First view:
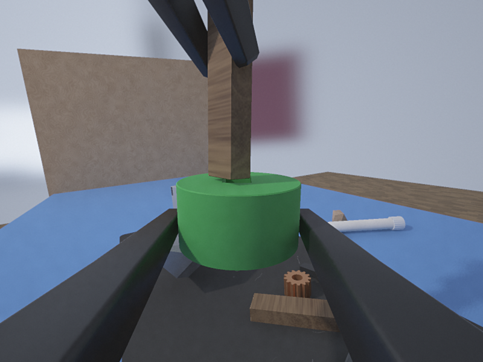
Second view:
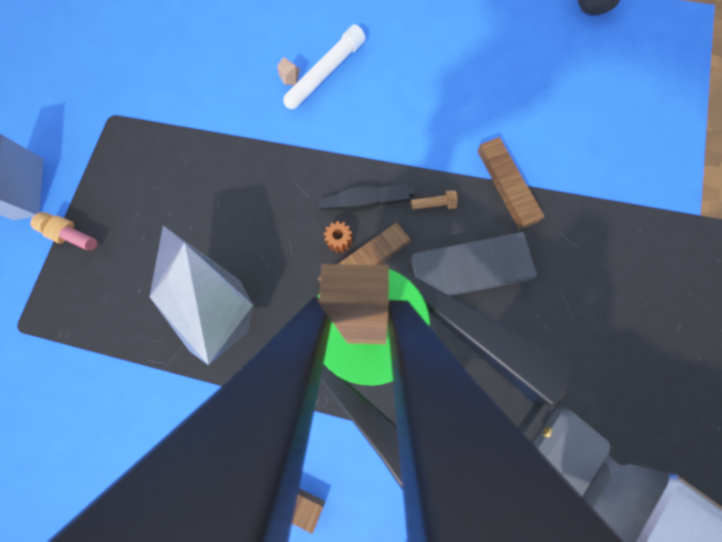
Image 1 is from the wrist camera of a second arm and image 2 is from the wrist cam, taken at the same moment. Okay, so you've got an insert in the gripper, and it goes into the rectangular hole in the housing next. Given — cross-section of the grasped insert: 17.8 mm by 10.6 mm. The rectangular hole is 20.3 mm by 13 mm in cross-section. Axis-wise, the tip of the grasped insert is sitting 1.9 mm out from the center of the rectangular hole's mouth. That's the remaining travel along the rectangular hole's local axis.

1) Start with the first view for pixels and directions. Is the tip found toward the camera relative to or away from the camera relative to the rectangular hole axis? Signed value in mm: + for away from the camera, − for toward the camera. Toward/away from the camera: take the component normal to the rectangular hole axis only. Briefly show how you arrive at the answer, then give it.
Tip at [228, 177], rectangular hole at [237, 178]
Gap along the axis ≈ 1.9 mm
Pushed straight in, it lands at [228, 181]
Its miss has a component of 2.6 px toward the camera
Scale that way ≈ 0.39 px/mm
Offset = 2.6 / 0.39 = 6.7 mm
So: -6.7
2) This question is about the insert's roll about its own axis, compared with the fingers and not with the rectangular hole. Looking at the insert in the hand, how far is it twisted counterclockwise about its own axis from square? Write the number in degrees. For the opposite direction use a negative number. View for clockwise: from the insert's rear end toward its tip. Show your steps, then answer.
Across its tip, its midline runs from [218, 177] to [237, 176]
Square in the fingers, that would run from [218, 177] to [237, 176]
So it's rolled about 0°
So: 0
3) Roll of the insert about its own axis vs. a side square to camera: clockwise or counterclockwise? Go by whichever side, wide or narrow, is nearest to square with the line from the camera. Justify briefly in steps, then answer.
Across its tip, its midline runs from [218, 177] to [237, 176]
Square to the camera, that would run from [216, 177] to [240, 177]
So it's rolled about 35° counterclockwise
So: Counterclockwise
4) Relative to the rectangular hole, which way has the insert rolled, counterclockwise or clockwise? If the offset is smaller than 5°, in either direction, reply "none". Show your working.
Across its tip, its midline runs from [218, 177] to [237, 176]
Matched to the rectangular hole, that would run from [217, 177] to [240, 177]
So it's rolled about 40° counterclockwise
So: Counterclockwise
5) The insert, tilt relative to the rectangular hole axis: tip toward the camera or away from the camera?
Toward
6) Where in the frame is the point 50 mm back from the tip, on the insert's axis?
[229, 60]
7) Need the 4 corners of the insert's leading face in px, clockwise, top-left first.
[208, 176], [226, 174], [250, 178], [230, 180]
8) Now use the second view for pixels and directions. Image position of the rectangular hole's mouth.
[361, 317]
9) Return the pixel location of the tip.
[366, 332]
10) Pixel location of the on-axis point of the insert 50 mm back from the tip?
[360, 307]
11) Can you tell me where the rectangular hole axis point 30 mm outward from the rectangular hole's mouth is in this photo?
[359, 304]
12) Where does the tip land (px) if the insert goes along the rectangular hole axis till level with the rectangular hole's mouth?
[366, 332]
